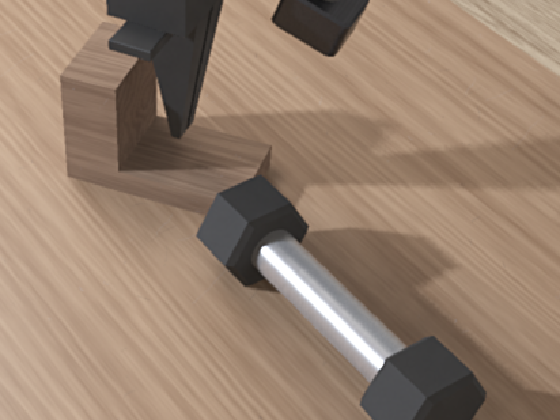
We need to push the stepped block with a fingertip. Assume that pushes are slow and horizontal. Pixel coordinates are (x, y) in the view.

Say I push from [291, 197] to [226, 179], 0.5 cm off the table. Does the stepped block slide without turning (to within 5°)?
Yes
